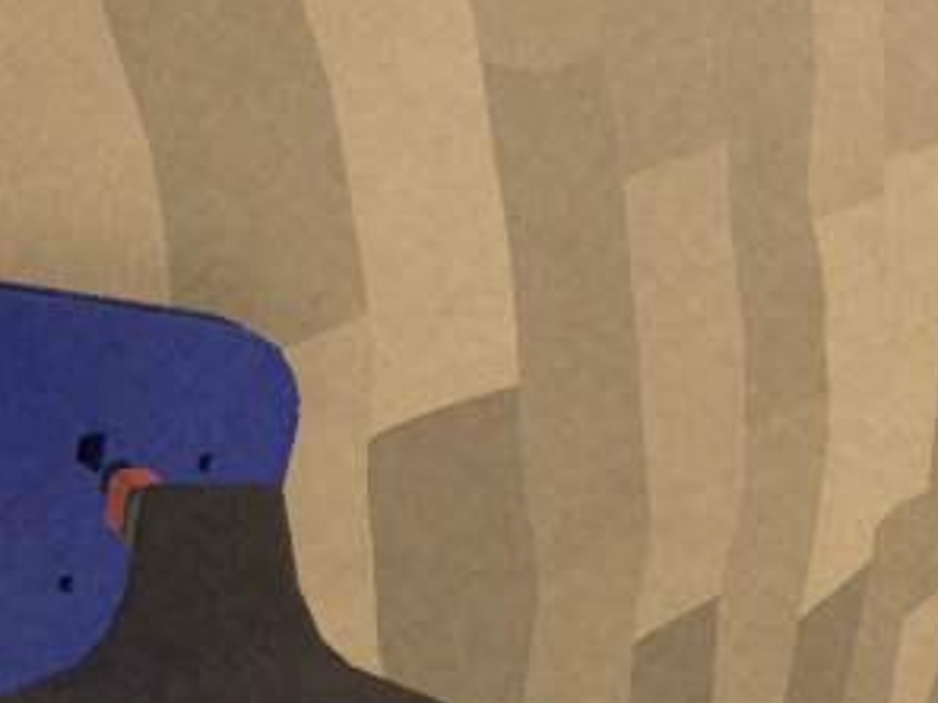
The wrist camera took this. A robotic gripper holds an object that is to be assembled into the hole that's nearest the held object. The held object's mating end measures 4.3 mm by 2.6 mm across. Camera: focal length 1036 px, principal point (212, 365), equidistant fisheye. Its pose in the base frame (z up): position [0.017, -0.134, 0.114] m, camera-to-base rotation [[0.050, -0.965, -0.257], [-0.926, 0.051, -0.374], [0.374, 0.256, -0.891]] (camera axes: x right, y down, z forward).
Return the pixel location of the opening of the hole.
(90, 451)
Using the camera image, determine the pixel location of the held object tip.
(111, 476)
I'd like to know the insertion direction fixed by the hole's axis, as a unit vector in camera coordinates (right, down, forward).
[-0.37, -0.26, 0.89]
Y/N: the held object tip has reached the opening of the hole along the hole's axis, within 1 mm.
No
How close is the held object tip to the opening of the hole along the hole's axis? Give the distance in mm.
8.0 mm
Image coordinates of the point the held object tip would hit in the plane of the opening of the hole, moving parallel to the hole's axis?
(91, 451)
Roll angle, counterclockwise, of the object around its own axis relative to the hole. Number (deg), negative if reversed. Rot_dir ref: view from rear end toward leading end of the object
4
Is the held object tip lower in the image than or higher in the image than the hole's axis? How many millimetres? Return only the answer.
0.0 mm
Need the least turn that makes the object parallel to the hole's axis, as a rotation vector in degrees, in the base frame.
[-1, -1, 0]
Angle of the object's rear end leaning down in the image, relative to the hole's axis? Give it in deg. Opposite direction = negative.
-1
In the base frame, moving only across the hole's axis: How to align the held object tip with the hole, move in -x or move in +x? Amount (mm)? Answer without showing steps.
0.0 mm
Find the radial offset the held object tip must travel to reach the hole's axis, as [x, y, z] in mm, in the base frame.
[0.0, 0.0, 0.0]
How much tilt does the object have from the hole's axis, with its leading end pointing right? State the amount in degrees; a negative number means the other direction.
-1
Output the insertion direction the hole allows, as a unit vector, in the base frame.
[0.00, 0.00, -1.00]
